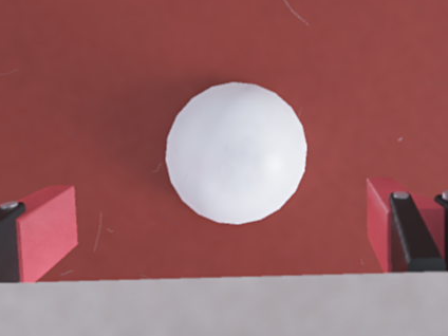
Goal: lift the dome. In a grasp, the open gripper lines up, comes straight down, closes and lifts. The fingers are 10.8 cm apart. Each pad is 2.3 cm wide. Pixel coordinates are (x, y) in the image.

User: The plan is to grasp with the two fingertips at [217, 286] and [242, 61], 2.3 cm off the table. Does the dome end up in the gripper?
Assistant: No
